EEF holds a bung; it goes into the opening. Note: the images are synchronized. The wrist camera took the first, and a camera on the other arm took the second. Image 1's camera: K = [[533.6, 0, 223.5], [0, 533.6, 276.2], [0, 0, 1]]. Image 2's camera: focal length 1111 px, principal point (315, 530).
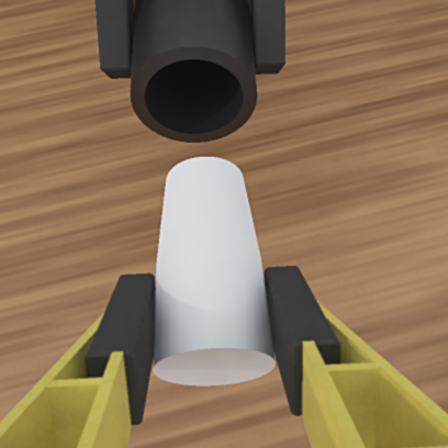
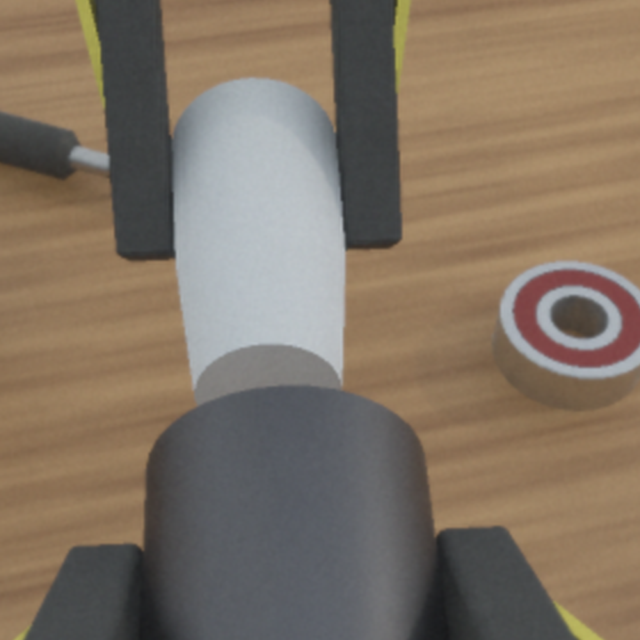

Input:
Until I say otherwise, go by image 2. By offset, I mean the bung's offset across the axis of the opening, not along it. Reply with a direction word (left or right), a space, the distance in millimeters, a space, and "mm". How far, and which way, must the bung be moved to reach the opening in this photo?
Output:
right 1.7 mm
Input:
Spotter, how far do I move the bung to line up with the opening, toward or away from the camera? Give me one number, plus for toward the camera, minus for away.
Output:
+8.1 mm
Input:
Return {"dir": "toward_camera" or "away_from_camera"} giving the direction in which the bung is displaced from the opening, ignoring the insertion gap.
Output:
{"dir": "away_from_camera"}
